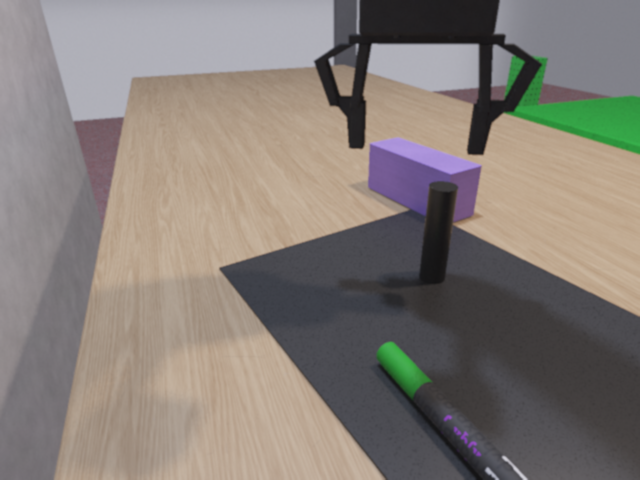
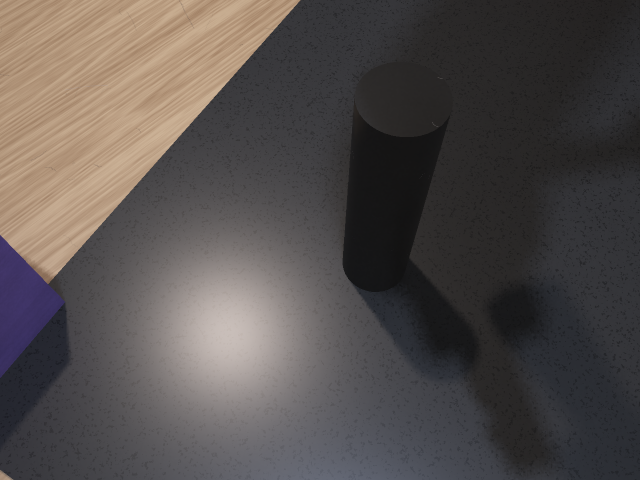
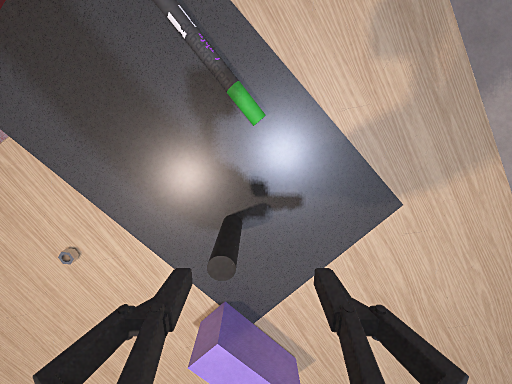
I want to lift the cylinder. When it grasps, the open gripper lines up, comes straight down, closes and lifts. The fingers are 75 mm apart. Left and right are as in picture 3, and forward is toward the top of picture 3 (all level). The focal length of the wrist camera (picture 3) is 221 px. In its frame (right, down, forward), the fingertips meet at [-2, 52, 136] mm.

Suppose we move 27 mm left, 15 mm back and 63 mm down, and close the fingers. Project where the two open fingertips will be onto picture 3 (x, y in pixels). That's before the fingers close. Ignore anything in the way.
[183, 246] and [265, 246]

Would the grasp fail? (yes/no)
no

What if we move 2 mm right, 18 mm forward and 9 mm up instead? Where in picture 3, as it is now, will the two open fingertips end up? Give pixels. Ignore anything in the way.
[189, 258] and [324, 258]

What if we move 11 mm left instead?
[174, 276] and [295, 276]

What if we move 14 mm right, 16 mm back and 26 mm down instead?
[222, 272] and [322, 272]

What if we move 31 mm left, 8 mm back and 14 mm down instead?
[154, 273] and [263, 273]

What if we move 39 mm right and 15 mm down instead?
[256, 262] and [366, 262]

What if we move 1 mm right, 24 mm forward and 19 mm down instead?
[198, 227] and [310, 228]

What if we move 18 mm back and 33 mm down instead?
[205, 268] and [301, 269]
